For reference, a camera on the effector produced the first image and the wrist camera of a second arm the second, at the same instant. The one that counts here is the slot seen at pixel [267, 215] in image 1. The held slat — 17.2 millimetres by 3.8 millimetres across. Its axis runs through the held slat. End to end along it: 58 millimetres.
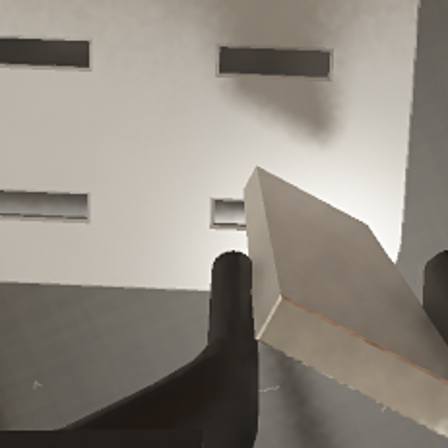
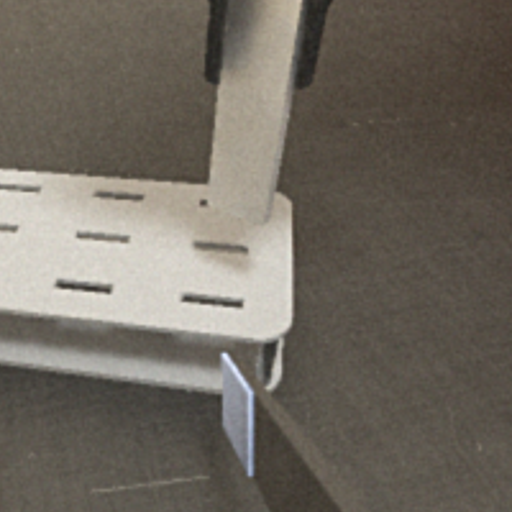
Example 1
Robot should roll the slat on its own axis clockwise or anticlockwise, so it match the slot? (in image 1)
anticlockwise

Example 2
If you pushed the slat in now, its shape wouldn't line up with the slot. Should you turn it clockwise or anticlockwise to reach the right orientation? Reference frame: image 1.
Turn it anticlockwise.

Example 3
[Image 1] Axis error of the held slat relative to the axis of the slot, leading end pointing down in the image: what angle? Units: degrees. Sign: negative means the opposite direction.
3

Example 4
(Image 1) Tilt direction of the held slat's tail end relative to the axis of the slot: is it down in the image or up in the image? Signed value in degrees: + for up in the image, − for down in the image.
3

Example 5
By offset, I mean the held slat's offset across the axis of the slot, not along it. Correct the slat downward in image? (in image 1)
Yes

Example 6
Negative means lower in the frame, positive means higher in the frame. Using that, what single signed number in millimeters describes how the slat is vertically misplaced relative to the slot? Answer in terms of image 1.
+7.9 mm

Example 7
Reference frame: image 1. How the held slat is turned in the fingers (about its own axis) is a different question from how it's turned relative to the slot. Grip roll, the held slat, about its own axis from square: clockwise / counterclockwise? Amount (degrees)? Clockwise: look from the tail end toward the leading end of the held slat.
clockwise, 28°

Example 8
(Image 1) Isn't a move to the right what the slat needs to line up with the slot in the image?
No

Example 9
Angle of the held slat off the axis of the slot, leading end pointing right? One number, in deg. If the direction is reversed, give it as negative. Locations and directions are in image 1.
-2

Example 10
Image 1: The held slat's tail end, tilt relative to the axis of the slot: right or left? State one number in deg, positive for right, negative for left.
2
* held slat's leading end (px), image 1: (305, 207)
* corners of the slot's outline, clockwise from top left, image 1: (214, 200), (321, 205), (320, 230), (213, 226)
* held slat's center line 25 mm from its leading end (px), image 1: (324, 254)
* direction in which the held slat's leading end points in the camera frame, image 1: [-0.01, -0.11, 0.99]
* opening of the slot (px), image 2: (212, 299)
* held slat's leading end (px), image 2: (237, 213)
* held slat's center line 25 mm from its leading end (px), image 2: (249, 125)
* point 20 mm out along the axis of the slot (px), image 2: (217, 243)
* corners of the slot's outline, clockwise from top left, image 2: (183, 291), (244, 297), (243, 307), (181, 300)
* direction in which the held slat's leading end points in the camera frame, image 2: [0.00, 0.78, 0.63]
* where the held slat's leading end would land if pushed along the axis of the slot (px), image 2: (230, 282)
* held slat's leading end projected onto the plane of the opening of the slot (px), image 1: (297, 168)

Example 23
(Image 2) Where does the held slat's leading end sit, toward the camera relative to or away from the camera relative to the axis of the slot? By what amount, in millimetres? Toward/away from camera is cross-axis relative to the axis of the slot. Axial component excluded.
away, 8.0 mm

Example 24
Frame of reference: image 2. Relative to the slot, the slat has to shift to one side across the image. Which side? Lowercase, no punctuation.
left

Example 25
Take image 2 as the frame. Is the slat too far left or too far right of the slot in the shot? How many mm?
Right, 4.7 mm
